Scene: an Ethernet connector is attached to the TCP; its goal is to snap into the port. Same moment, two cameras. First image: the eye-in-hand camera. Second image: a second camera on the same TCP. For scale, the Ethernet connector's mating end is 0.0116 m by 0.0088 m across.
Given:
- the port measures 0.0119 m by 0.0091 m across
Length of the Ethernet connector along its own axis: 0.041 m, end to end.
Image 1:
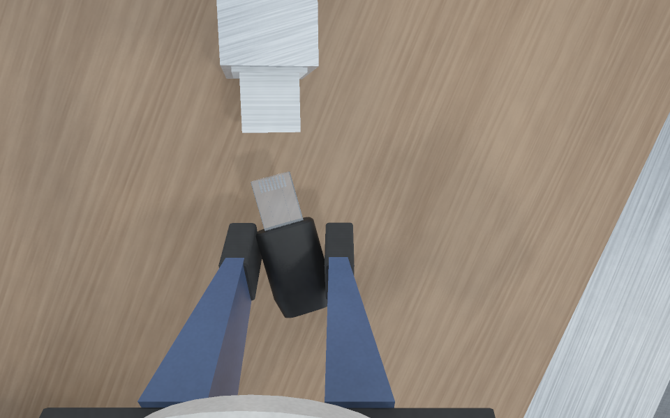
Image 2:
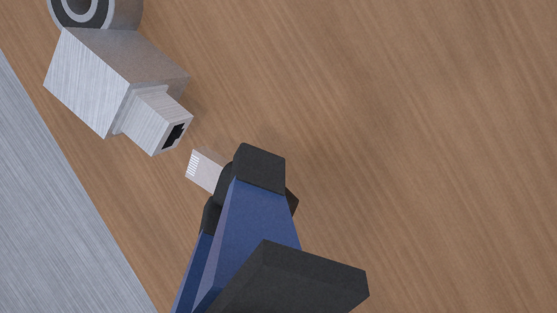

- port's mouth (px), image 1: [270, 131]
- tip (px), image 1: [270, 176]
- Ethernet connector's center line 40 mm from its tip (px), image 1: [306, 303]
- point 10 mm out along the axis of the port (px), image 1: [271, 165]
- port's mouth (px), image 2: [173, 136]
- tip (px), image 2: [194, 160]
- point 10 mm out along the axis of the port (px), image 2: [192, 152]
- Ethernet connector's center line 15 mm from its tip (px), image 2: [225, 180]
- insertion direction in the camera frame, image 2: [-0.76, -0.63, 0.13]
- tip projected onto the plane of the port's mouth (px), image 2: [168, 138]
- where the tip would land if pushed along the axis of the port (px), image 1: [268, 132]
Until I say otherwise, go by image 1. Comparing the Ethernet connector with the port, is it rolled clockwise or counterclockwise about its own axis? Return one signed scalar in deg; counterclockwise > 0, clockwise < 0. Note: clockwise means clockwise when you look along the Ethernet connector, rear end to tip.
1
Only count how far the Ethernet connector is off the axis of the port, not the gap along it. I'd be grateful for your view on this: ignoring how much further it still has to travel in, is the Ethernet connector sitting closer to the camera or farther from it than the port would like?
closer
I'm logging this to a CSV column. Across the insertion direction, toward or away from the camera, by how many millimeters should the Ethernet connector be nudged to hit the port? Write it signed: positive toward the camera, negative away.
-2.2
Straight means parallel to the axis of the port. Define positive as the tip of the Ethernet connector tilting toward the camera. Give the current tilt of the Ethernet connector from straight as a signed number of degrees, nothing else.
-6
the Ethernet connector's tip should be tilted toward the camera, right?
yes
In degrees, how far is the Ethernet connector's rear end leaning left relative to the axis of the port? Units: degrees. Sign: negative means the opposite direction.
-14
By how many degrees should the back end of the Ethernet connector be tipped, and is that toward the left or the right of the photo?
14°, toward the left.
